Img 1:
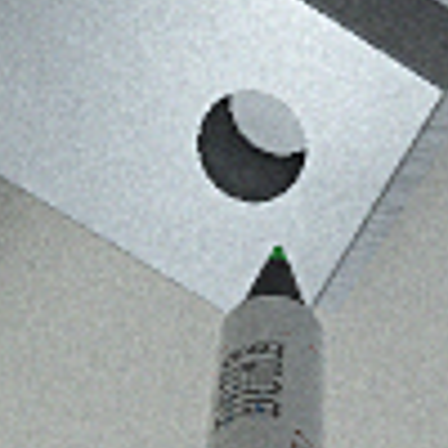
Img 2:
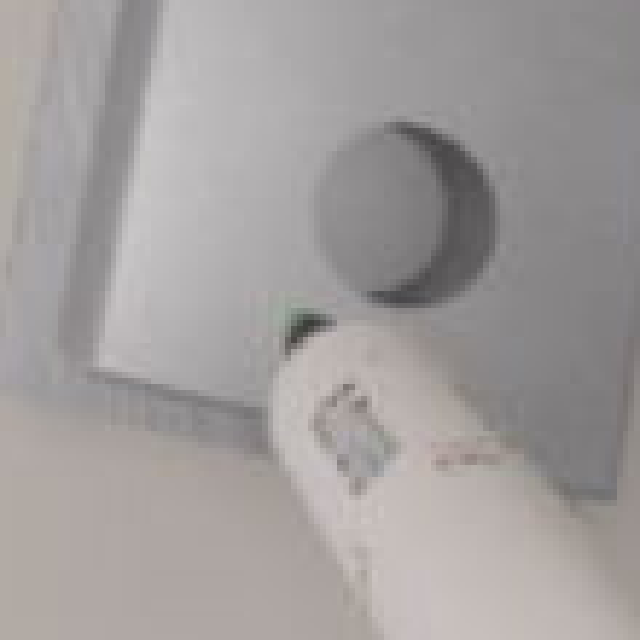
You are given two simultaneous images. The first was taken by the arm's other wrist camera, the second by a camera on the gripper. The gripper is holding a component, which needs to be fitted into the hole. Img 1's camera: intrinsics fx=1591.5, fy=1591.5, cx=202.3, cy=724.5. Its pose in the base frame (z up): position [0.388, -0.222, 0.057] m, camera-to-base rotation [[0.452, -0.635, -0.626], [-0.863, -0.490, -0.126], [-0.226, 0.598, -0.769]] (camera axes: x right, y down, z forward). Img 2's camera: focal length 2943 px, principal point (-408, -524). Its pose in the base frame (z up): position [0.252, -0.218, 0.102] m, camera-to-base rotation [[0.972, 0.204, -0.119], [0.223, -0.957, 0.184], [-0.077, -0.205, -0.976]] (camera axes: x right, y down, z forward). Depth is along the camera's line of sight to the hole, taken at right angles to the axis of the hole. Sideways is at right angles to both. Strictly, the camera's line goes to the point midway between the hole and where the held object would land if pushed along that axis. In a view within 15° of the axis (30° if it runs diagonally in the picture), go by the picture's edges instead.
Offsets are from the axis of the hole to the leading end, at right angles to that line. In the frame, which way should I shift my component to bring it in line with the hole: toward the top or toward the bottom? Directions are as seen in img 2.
top
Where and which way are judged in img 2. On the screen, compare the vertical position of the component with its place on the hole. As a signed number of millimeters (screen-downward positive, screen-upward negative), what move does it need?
-8.2 mm
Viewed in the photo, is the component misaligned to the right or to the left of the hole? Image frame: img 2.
Left
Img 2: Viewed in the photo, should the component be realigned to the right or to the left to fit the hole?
Right
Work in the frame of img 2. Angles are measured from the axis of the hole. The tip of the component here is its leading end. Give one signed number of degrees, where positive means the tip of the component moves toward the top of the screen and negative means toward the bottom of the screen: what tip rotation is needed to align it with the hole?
-9.4
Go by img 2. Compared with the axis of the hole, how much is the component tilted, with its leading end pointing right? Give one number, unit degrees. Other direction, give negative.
-0.5
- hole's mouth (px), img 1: (251, 147)
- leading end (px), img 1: (278, 249)
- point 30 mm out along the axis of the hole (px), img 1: (203, 223)
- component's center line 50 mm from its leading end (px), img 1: (265, 423)
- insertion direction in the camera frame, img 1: [0.23, -0.60, 0.77]
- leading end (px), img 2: (296, 317)
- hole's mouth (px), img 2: (405, 215)
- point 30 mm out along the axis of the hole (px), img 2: (480, 231)
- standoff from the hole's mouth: 0.0054 m
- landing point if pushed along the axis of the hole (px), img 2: (286, 312)
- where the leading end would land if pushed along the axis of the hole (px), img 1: (285, 236)
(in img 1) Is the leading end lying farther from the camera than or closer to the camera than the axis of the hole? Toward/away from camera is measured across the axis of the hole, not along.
farther
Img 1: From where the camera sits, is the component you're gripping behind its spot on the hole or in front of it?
Behind
